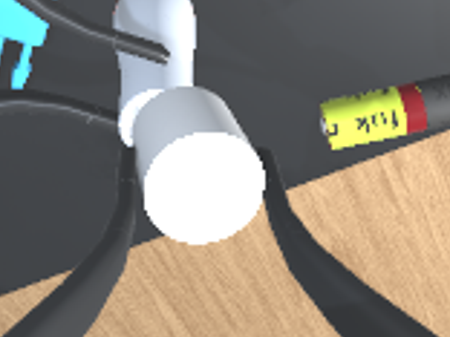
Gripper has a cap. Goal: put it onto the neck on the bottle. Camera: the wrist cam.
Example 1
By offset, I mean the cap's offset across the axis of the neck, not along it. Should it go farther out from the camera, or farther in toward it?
Farther out from the camera, 1 mm.

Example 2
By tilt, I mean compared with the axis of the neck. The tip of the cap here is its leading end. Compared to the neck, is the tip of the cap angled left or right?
Left.

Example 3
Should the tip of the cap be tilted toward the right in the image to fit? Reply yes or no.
yes

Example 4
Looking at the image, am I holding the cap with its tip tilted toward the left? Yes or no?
Yes

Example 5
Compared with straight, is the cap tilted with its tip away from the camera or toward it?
It's tilted with its tip away from the camera.

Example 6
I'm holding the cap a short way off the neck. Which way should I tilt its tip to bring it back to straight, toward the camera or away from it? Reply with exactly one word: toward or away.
toward

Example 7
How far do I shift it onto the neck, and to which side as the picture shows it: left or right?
5 mm to the left

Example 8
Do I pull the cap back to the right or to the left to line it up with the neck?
left
